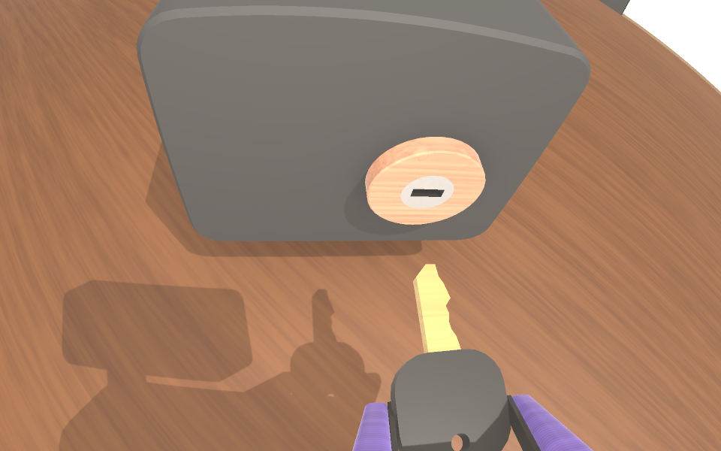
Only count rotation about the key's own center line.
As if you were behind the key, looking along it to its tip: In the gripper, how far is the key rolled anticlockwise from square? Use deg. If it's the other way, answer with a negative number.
-10
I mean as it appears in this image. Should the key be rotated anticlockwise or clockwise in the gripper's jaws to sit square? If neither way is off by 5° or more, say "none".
anticlockwise
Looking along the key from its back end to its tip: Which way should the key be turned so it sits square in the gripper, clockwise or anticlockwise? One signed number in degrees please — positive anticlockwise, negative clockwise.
+10
